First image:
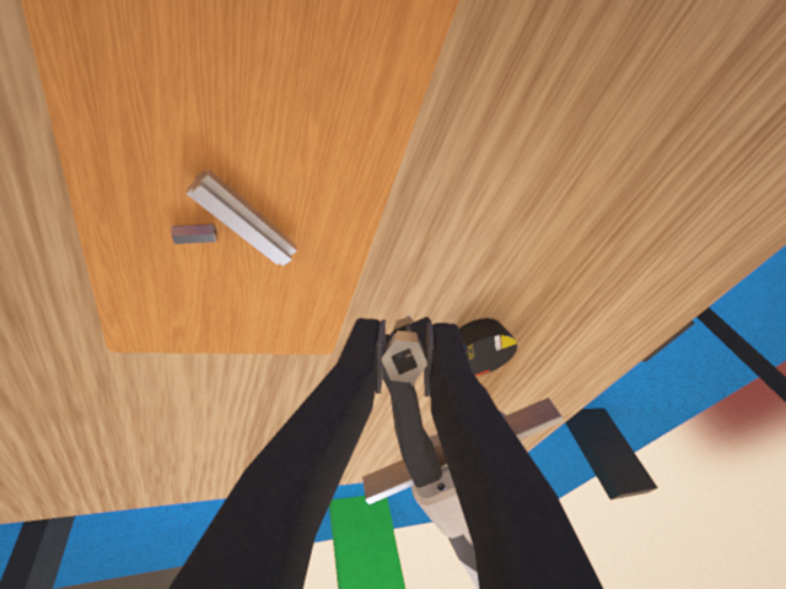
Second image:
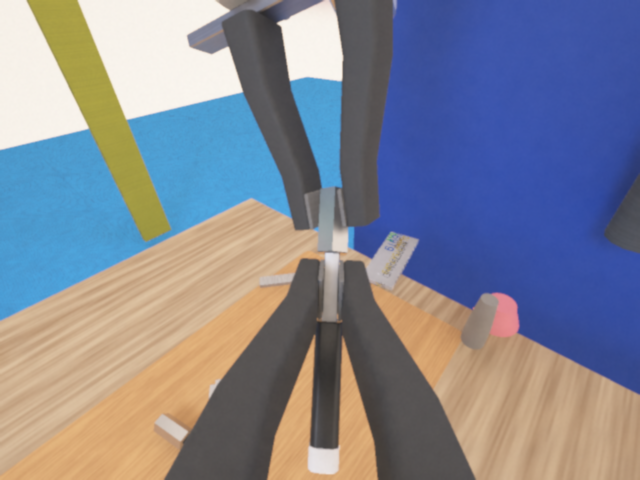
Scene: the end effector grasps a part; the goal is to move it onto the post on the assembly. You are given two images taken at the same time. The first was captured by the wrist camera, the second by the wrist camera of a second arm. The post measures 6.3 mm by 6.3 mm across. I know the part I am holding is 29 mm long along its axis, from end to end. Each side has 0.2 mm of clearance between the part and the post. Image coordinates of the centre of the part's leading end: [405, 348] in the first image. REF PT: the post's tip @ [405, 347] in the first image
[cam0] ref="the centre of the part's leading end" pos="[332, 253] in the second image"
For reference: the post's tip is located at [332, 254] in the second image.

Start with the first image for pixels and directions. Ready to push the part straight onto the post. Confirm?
Yes. It's lined up and straight, so guide it straight on.
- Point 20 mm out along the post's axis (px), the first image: [404, 357]
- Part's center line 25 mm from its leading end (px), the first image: [404, 359]
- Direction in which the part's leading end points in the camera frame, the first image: [0.04, -0.01, 1.00]
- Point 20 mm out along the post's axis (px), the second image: [334, 210]
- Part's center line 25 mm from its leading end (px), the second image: [334, 199]
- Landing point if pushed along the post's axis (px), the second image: [332, 254]
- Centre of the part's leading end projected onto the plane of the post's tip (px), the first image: [405, 347]
